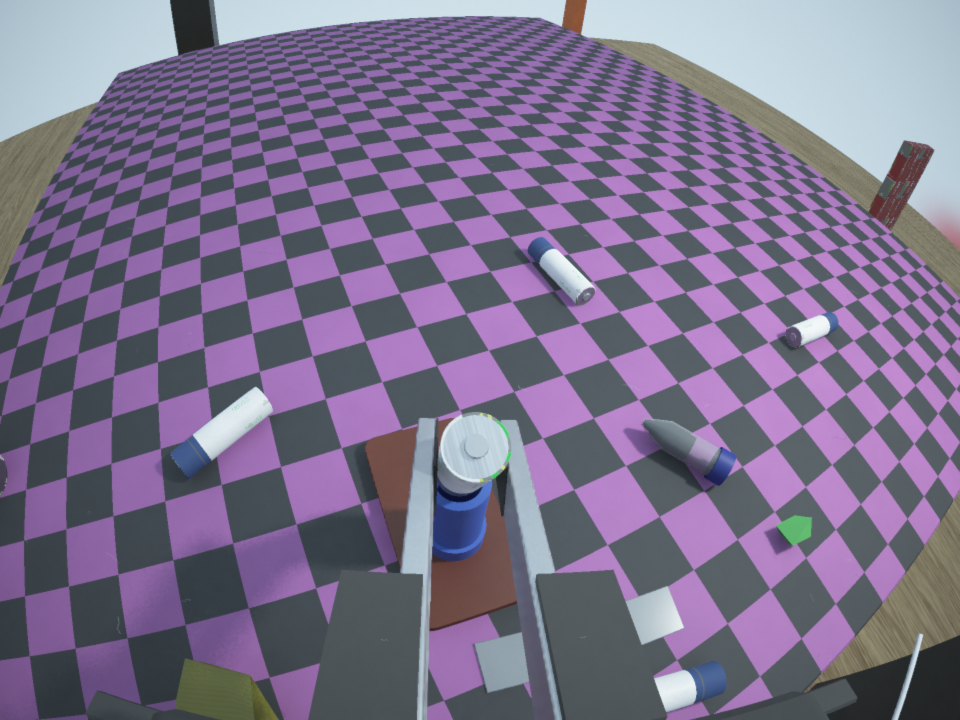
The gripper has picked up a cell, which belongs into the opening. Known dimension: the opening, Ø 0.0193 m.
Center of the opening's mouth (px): (458, 480)
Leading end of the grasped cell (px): (459, 472)
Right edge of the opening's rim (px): (483, 482)
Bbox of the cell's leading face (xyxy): [435, 449, 483, 496]
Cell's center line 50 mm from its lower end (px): (471, 454)
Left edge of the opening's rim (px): (434, 477)
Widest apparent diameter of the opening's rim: 49 px
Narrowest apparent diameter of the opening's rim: 43 px
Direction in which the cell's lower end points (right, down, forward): [-0.11, 0.32, 0.94]
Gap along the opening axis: 6.9 mm
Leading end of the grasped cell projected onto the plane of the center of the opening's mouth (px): (458, 480)
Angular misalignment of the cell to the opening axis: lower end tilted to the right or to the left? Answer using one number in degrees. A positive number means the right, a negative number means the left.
-3
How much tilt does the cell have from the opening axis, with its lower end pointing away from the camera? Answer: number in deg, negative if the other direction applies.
22
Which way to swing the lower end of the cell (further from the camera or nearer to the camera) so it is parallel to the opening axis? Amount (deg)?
Nearer, 22°
